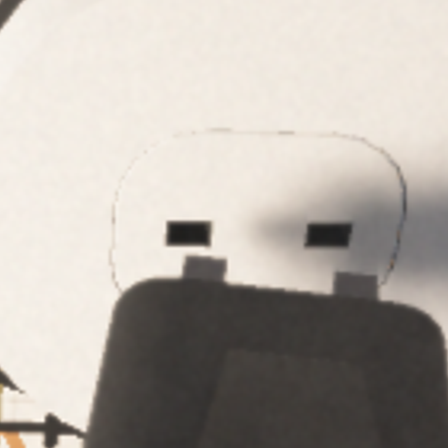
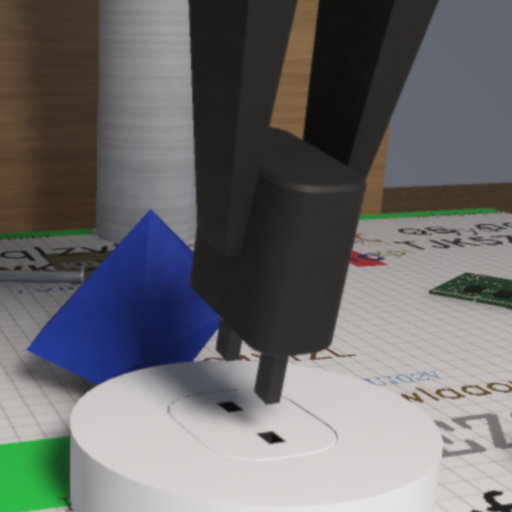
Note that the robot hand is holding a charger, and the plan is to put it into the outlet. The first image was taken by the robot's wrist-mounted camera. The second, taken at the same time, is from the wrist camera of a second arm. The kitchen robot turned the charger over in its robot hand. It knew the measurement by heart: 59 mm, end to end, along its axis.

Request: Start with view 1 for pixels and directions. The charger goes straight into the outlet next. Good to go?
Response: Not yet. Swing the charger's back end 10° right and 4° farther from the camera, pivoting on its tip. Move the charger 1.4 mm left and 1.0 mm farther from the camera. Then slide it straight in.
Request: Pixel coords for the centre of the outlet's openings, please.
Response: x=259, y=234
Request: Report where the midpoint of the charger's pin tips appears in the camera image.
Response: x=280, y=273
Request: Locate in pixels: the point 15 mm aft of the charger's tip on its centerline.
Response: x=277, y=336
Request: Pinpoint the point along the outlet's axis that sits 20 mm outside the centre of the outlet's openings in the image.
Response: x=280, y=313
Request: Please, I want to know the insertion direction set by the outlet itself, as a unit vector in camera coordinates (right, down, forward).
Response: [-0.16, -0.61, 0.78]
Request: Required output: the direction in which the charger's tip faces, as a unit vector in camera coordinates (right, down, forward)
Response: [0.03, -0.60, 0.80]
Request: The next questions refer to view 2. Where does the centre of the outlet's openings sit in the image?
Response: x=249, y=421
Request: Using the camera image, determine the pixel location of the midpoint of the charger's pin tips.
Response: x=245, y=376
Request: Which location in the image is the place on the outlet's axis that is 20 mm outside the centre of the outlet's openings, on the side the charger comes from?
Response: x=254, y=349
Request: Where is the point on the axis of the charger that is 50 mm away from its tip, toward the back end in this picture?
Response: x=277, y=190
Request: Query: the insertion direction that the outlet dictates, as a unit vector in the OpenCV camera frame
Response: [-0.01, 0.94, 0.35]
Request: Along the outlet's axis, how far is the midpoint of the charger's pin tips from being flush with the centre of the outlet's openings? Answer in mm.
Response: 12.3 mm
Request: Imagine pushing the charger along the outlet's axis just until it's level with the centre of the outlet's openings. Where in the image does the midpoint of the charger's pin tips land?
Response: x=243, y=420
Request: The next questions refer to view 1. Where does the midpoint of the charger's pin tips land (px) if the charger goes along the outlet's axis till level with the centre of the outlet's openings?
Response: x=267, y=227
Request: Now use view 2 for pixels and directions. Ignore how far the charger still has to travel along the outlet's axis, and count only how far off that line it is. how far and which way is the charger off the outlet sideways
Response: 1.7 mm left
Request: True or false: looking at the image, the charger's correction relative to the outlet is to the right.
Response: True
